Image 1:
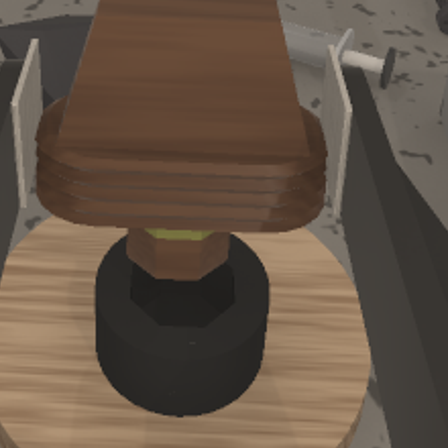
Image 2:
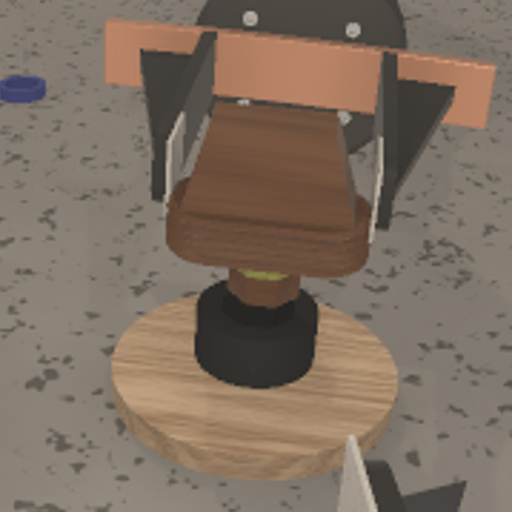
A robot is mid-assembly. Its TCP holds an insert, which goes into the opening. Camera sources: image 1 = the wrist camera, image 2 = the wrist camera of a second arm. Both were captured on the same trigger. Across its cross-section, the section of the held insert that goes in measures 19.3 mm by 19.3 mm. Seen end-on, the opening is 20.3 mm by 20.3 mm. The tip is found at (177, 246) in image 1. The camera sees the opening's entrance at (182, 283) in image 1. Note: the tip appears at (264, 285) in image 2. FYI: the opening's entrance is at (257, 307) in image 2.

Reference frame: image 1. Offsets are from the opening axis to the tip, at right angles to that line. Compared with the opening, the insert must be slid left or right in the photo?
Right
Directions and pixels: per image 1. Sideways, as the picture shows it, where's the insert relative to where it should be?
Too far left
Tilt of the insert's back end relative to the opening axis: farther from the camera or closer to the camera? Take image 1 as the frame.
farther
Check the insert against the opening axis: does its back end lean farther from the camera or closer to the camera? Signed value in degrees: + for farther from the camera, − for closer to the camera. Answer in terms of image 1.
6
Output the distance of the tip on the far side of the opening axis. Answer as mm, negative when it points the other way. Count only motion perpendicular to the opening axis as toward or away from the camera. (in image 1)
1.6
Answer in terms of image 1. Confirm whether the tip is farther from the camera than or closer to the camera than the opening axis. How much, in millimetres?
farther, 1.6 mm
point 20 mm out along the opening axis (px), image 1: (187, 205)
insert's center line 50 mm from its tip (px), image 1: (188, 11)
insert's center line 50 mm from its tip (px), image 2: (274, 123)
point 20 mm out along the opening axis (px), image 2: (262, 244)
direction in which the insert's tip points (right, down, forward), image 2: [0.01, 0.78, 0.62]
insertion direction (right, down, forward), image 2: [-0.01, 0.85, 0.53]
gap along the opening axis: 8.1 mm
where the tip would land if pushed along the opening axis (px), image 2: (262, 310)
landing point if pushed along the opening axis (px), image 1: (175, 276)
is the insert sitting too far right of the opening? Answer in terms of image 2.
yes
